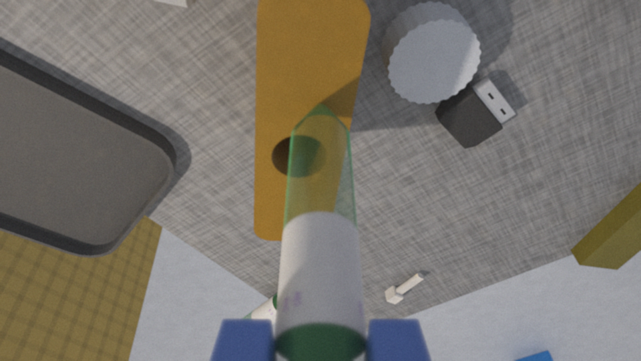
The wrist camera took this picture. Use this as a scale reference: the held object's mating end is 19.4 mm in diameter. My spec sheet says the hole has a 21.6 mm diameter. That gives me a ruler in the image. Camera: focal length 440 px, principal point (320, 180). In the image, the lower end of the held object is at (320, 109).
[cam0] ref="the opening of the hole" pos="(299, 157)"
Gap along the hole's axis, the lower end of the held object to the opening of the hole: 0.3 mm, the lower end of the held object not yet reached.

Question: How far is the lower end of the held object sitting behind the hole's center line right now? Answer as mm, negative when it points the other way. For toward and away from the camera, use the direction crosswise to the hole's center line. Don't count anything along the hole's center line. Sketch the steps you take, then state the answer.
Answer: Leading end at (320, 109), hole at (299, 157)
Gap along the axis ≈ 0.3 mm
Pushed straight in, it lands at (320, 108)
Its miss has a component of 46.5 px toward the viewer
Scale that way ≈ 2.16 px/mm
Offset = 46.5 / 2.16 = 21.5 mm
Answer: -21.5

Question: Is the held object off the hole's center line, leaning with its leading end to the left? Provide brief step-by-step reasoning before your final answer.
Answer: Leading end at (320, 109)
50 mm back along its center line: (320, 213)
If it were straight, that would be at (332, 213)
The difference has a component of 12.2 px to the left
At about 3.68 px/mm, that's 12.2 / 3.68 = 3.3 mm
Its tail end leans asin(3.3 / 50) = 4° that way, so its leading end points to the right
Answer: No

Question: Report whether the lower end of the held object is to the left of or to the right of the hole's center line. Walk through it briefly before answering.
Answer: Leading end at (320, 109), hole at (299, 157)
Gap along the axis ≈ 0.3 mm
Pushed straight in, it lands at (320, 108)
Its miss has a component of 24.9 px to the right
Scale that way ≈ 2.69 px/mm
Offset = 24.9 / 2.69 = 9.3 mm
Answer: Right

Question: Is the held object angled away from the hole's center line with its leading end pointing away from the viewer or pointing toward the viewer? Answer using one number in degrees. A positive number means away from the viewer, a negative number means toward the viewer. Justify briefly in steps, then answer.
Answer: Leading end at (320, 109)
50 mm back along its center line: (320, 213)
If it were straight, that would be at (332, 213)
The difference has a component of 0.8 px toward the viewer
At about 2.49 px/mm, that's 0.8 / 2.49 = 0.3 mm
Its tail end leans asin(0.3 / 50) = 0° that way
Answer: 0

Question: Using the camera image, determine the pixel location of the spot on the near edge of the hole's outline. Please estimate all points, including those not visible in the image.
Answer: (297, 135)

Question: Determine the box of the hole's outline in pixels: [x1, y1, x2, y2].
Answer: [271, 135, 327, 177]

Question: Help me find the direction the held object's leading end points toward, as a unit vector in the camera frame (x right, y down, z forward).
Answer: [0.00, -0.68, 0.73]

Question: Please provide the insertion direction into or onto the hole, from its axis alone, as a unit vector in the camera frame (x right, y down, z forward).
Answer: [-0.07, -0.68, 0.73]

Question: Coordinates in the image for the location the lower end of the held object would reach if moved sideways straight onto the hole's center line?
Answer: (299, 157)
